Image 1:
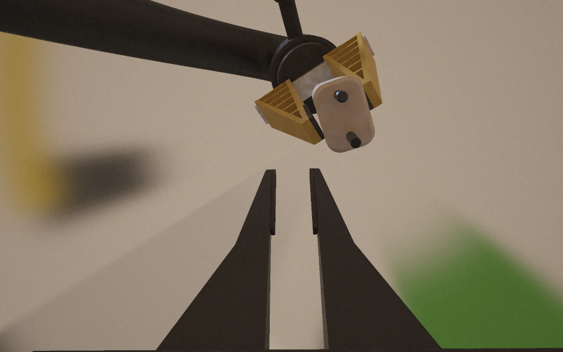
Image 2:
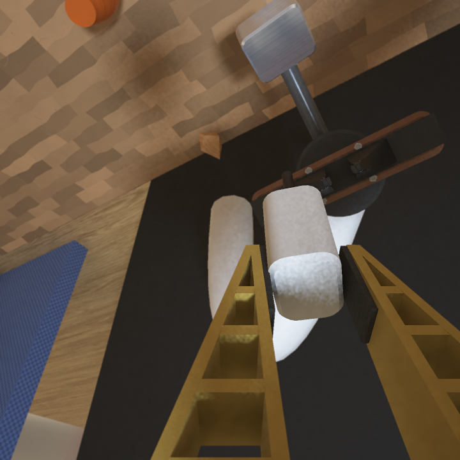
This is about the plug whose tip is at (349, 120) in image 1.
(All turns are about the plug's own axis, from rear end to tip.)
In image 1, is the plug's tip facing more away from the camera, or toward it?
toward

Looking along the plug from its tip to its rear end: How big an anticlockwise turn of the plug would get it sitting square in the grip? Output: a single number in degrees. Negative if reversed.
14

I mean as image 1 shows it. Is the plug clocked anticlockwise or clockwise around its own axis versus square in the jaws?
clockwise
